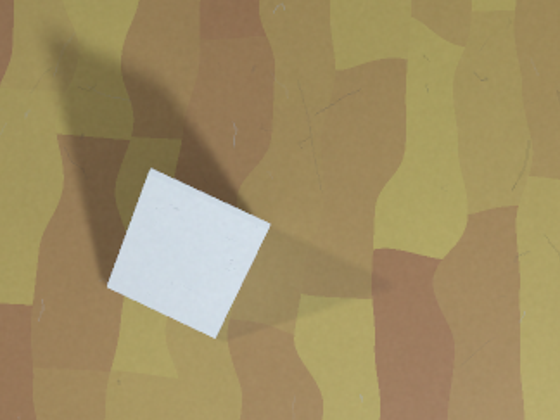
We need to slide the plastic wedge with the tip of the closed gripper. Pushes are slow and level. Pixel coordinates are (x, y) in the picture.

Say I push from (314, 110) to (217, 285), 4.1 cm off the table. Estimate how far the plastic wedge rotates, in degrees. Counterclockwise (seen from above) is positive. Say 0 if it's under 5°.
-62
